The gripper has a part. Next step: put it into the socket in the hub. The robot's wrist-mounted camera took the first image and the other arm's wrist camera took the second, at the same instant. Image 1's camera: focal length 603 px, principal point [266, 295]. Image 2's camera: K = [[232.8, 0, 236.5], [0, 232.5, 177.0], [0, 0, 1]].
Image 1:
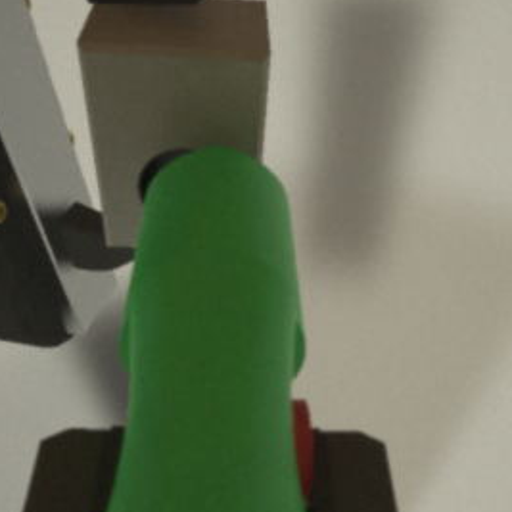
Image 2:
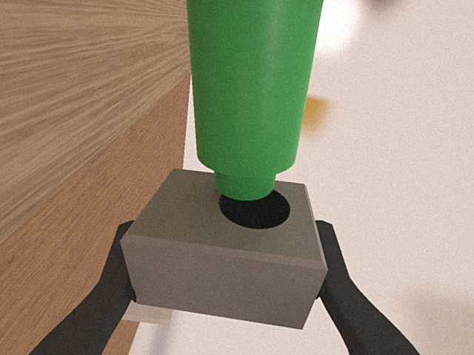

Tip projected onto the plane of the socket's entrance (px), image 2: [243, 189]
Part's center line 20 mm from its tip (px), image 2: [248, 113]
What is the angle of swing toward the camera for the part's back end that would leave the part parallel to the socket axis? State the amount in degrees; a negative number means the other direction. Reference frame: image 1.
-3
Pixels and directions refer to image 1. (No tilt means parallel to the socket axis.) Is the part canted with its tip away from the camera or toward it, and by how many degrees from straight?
Tip away from the camera, 3°
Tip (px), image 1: [218, 184]
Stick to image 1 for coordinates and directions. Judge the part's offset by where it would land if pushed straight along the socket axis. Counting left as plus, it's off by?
-6.0 mm
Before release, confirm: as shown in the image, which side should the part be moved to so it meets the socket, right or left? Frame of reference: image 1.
Left
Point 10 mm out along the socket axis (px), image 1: [183, 223]
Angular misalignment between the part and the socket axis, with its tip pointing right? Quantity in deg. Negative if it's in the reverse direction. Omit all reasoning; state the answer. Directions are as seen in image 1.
0
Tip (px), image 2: [244, 183]
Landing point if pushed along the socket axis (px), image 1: [218, 178]
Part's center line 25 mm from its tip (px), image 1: [216, 269]
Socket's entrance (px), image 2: [254, 203]
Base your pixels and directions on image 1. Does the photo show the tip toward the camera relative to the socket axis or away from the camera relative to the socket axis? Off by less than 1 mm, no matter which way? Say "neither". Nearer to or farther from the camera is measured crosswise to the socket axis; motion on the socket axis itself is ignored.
Toward
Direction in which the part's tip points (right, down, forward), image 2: [-0.03, 0.85, 0.52]
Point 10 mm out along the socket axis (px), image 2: [258, 171]
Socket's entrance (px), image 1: [186, 191]
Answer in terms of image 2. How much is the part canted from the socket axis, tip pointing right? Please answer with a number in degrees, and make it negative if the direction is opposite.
3
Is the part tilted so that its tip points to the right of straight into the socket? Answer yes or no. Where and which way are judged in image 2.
yes
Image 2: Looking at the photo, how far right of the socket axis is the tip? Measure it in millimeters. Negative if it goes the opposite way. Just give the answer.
-3.4
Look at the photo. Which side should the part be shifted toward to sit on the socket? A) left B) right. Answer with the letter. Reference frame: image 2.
B
